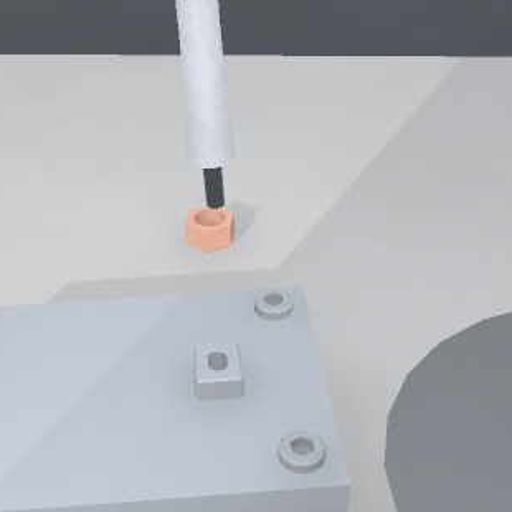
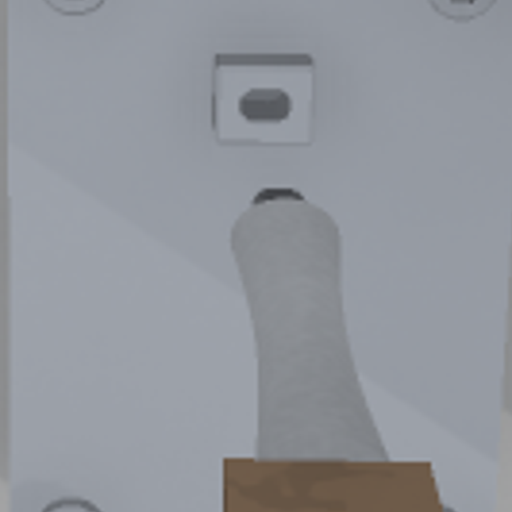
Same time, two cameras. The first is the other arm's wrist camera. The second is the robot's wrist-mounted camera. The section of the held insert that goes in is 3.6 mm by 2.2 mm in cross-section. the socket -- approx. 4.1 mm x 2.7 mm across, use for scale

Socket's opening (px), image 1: (217, 360)
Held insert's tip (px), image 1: (215, 201)
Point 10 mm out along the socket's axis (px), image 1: (215, 303)
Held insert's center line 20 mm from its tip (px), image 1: (199, 26)
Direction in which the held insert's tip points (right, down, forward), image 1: [0.07, 0.71, 0.71]
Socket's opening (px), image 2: (265, 106)
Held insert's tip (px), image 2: (279, 203)
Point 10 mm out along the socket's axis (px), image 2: (274, 145)
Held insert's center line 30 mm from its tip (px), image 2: (315, 423)
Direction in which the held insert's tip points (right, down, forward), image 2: [0.03, -0.25, 0.97]
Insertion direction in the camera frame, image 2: [0.02, -0.21, 0.98]
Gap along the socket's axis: 24.7 mm
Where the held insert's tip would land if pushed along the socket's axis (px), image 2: (255, 99)
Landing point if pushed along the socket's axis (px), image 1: (221, 355)

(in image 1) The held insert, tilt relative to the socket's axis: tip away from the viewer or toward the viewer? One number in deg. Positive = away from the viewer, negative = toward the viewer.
-1

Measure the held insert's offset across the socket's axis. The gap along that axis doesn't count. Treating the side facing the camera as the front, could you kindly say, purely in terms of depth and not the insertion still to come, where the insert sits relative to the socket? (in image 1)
Behind it

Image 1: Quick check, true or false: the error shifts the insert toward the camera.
False

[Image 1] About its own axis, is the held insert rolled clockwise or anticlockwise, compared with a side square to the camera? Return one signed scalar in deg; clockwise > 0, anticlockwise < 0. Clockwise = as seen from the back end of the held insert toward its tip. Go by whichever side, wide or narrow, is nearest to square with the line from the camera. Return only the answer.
-1

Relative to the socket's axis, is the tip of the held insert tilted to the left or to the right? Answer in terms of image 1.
Right

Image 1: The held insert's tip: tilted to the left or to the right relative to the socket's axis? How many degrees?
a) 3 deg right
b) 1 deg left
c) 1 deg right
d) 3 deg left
a

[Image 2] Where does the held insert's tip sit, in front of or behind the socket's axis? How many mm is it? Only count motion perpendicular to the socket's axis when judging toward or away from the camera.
In front, 0.8 mm

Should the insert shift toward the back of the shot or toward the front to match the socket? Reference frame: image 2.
Toward the back
